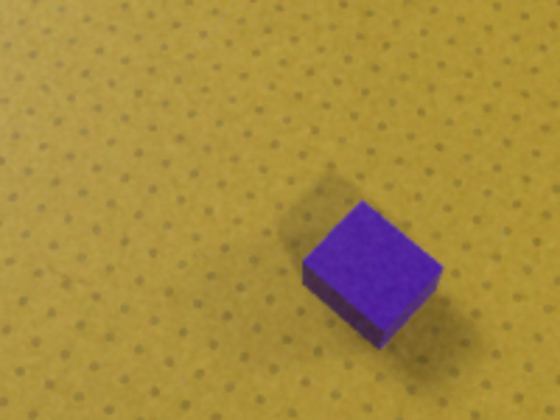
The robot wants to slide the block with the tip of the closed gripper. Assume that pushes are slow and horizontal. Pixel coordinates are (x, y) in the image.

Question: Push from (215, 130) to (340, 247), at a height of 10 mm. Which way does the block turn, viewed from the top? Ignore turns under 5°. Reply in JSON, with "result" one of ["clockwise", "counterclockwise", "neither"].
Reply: {"result": "neither"}
